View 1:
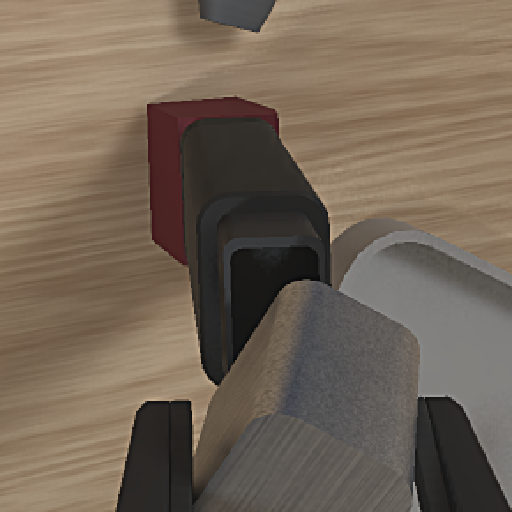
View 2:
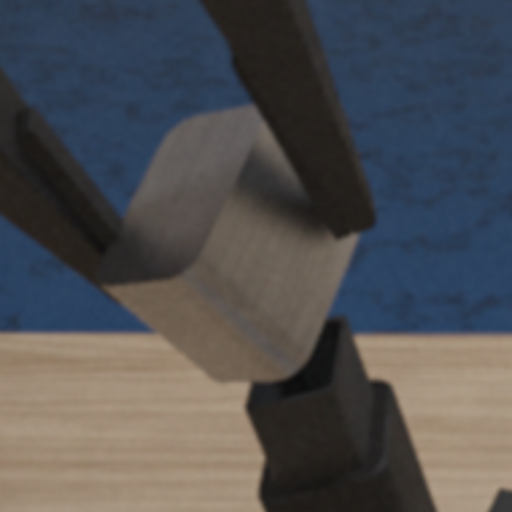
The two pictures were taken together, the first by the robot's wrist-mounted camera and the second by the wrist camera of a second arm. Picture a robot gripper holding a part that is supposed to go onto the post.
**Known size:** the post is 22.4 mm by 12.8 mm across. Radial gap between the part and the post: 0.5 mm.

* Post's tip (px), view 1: [276, 323]
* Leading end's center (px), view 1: [310, 380]
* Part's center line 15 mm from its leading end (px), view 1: [292, 477]
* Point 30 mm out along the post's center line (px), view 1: [312, 428]
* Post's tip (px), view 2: [297, 360]
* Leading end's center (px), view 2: [287, 297]
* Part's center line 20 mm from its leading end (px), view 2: [189, 202]
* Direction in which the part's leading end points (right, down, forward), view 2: [0.46, 0.56, 0.69]
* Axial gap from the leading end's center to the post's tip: 10.9 mm
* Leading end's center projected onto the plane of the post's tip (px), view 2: [313, 366]
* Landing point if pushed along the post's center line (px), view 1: [297, 346]
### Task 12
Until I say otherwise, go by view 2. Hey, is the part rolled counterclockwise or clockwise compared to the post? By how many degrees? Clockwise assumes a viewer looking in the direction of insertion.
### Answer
Clockwise, 28.2°
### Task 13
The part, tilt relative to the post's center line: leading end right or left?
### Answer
Right
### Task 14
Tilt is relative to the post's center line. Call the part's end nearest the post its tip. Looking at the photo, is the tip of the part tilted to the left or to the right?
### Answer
To the right.
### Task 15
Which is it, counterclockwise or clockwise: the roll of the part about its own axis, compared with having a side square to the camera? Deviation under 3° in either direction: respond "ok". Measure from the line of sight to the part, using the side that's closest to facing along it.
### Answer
Counterclockwise
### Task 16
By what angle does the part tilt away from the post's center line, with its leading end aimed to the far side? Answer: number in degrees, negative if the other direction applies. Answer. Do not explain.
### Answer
14.5
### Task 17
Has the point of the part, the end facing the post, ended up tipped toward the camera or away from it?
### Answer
Away from it
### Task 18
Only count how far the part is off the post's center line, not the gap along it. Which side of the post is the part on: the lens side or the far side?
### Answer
the lens side
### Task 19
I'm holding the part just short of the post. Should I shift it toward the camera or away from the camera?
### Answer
I should shift it away from the camera.
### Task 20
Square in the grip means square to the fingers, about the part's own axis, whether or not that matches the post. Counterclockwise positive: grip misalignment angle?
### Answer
-27.0°
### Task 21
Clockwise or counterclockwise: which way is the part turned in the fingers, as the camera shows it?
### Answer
clockwise
